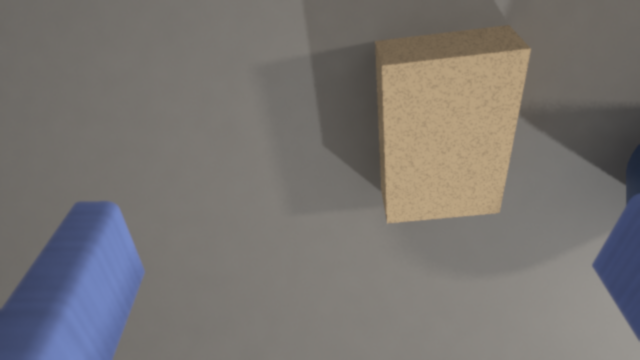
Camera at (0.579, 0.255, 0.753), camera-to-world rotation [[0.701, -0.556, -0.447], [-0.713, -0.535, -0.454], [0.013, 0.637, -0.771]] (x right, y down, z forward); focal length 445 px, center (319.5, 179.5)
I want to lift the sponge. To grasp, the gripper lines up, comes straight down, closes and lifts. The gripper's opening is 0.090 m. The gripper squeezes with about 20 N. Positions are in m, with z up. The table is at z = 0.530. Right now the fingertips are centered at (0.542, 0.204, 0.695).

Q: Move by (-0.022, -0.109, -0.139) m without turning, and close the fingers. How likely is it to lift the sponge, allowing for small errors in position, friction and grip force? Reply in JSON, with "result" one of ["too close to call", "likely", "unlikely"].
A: {"result": "likely"}
